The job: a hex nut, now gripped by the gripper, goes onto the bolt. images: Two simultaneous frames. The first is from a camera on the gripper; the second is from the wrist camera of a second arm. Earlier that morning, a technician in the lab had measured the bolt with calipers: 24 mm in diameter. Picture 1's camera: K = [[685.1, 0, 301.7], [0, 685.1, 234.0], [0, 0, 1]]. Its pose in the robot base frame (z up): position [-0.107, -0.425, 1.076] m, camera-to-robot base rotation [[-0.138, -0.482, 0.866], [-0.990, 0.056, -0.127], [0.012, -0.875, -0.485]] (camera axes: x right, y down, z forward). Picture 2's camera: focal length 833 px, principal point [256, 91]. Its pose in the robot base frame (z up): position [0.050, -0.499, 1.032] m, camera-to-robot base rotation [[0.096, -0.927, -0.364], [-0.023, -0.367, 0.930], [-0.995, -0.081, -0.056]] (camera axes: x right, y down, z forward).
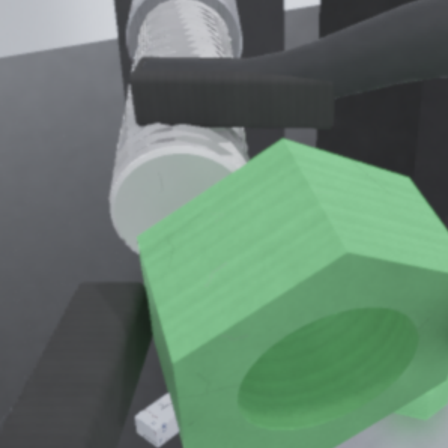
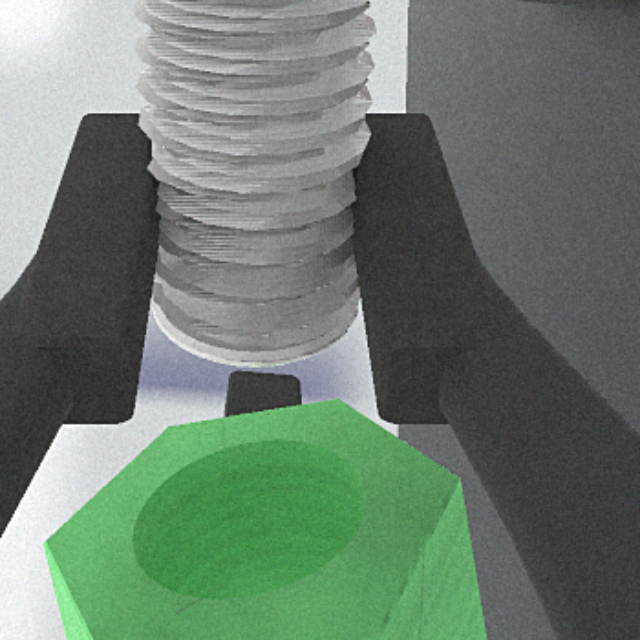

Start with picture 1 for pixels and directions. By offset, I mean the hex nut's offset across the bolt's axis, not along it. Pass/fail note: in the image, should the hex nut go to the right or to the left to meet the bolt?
To the left
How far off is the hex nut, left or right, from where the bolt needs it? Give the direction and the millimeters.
13.8 mm right
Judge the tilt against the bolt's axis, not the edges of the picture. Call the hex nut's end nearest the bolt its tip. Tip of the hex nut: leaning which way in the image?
Left
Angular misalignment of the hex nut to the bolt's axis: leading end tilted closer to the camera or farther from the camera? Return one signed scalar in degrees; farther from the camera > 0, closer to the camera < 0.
-11
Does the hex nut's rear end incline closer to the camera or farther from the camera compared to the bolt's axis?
farther
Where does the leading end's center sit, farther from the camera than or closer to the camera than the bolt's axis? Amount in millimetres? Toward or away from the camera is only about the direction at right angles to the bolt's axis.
closer, 0.5 mm
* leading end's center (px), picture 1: [277, 260]
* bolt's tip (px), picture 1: [183, 212]
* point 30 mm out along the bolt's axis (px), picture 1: [181, 339]
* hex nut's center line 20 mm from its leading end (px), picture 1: [329, 370]
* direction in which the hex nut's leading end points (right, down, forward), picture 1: [-0.35, -0.67, 0.65]
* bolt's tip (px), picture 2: [255, 302]
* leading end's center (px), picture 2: [248, 509]
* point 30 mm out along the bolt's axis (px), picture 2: [255, 501]
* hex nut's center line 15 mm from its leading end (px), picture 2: [274, 635]
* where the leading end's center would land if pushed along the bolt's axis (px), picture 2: [248, 387]
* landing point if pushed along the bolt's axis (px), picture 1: [267, 203]
